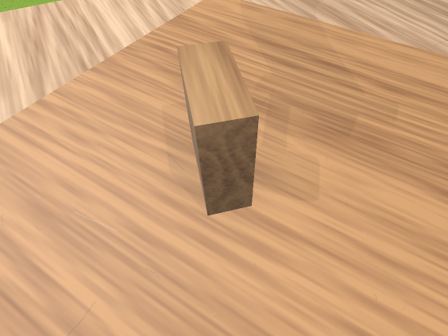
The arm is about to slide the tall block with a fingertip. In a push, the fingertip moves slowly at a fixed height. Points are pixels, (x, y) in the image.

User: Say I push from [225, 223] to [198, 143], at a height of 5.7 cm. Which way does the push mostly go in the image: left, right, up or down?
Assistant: up

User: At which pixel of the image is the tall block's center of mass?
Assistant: [216, 131]

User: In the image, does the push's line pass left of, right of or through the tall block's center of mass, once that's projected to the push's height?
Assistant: Left of it

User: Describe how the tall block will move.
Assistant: It slides, and turns clockwise by about 30° (seen from above).
